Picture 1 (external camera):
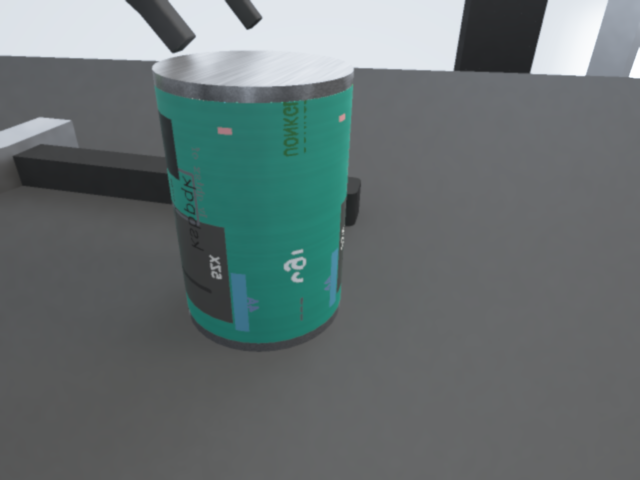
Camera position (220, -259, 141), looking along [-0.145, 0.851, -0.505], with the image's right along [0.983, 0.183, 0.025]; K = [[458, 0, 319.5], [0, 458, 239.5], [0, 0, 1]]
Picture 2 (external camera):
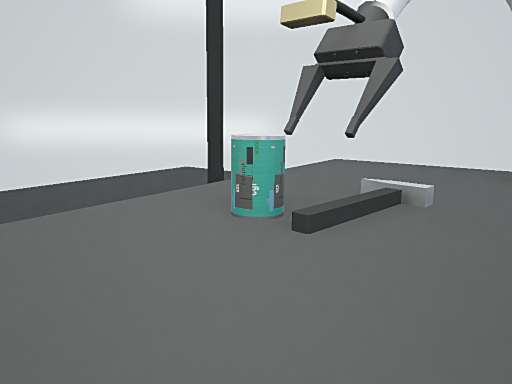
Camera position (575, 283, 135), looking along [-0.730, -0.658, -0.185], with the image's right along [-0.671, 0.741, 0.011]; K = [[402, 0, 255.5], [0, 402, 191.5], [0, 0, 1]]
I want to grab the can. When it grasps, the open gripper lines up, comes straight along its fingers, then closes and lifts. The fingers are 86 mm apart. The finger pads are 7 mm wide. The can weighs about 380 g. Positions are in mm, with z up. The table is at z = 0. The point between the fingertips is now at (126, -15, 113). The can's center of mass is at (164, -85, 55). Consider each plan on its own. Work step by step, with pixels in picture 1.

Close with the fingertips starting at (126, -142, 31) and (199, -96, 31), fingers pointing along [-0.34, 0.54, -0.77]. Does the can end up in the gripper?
Open fingertips: (119, 310) and (334, 267)
Their height above the table: 31 mm
Way in: a finger hits the can at (335, 253).
Answer: No.

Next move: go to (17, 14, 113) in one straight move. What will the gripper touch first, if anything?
Path of the gripper's tip: (226, 32) to (69, 18)
Height above the table: 113 mm to 113 mm
Nothing is in the way.
Answer: Nothing

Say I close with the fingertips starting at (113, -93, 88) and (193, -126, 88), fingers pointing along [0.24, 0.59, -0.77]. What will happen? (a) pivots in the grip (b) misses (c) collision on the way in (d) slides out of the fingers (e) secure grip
Open fingertips: (130, 120) and (308, 167)
Their height above the table: 88 mm
Way in: clear.
The fingers overlap it by 19 mm from their tips.
They meet a corner or a slope.
That's too steep for friction to hold.
Answer: d

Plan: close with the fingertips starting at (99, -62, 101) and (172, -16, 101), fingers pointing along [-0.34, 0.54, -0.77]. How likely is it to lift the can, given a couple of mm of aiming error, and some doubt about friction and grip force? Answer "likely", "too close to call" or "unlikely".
Open fingertips: (132, 68) and (311, 61)
Their height above the table: 101 mm
Way in: clear.
Between the pads: nothing. They close 4 mm to the side of it.
Answer: unlikely

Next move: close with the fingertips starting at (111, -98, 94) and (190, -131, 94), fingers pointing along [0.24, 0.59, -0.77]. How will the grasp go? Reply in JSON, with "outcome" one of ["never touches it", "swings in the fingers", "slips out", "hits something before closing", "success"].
Open fingertips: (114, 107) and (297, 153)
Their height above the table: 94 mm
Way in: clear.
The fingers overlap it by 11 mm from their tips.
They meet a corner or a slope.
That's too steep for friction to hold.
Answer: {"outcome": "slips out"}

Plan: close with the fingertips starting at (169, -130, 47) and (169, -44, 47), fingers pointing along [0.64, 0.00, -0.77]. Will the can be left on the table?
Open fingertips: (238, 273) and (294, 181)
Their height above the table: 47 mm
Way in: clear.
The fingers overlap it by 69 mm from their tips.
Width at the pads: 73 mm
Once gripped, the pads press on it head-on.
Weight: about 380 g
Center of mass: (261, 198)
The pads can hold that.
Answer: No.
